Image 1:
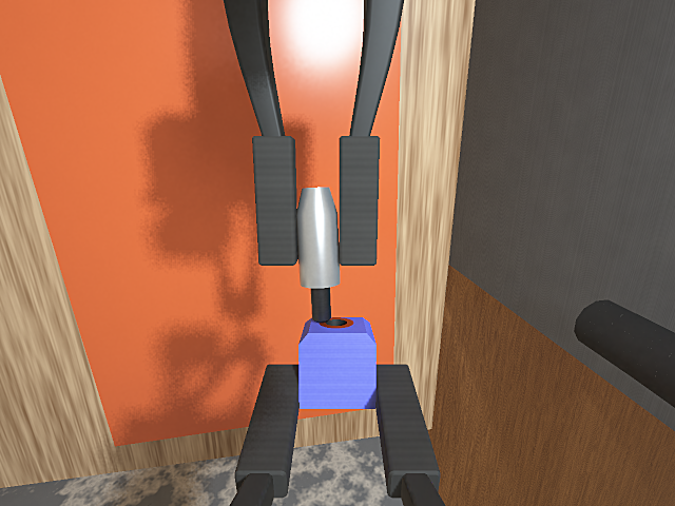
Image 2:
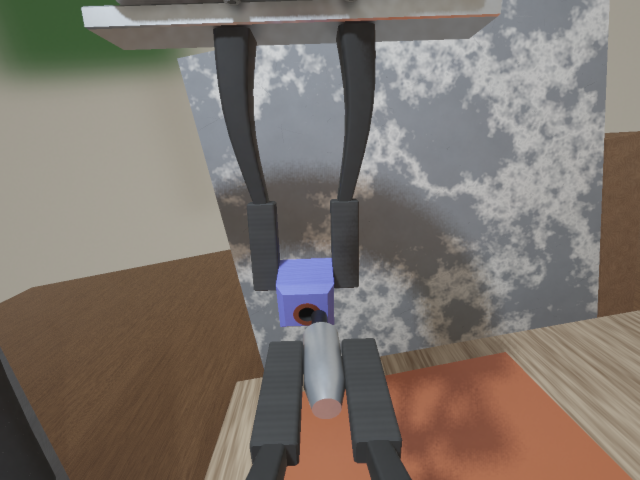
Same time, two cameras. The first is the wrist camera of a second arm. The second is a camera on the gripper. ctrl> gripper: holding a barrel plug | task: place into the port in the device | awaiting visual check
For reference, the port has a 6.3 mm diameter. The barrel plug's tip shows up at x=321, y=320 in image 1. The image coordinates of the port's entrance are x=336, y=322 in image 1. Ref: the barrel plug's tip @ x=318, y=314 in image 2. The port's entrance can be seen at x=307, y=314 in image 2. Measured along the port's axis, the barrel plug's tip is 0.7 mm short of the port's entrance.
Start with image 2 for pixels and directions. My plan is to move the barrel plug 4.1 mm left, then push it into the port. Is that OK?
No. Tilt the barrel plug's back end 2 degrees left and 3 degrees away from the camera, pivoting on its tip. Then make that move, and guide it straight in.
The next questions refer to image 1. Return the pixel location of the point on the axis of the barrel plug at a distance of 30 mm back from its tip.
x=316, y=215
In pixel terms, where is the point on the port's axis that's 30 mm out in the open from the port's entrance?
x=336, y=217
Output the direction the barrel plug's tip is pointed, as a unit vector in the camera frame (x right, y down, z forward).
[0.04, 0.99, 0.16]
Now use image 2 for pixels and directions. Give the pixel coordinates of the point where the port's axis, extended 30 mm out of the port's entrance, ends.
x=305, y=387
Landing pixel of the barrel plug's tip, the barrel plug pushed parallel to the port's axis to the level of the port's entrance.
x=318, y=313
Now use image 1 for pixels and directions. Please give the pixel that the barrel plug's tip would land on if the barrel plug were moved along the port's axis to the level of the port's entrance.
x=321, y=322
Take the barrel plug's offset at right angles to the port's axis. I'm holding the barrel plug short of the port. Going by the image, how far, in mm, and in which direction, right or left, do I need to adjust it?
4.1 mm, right
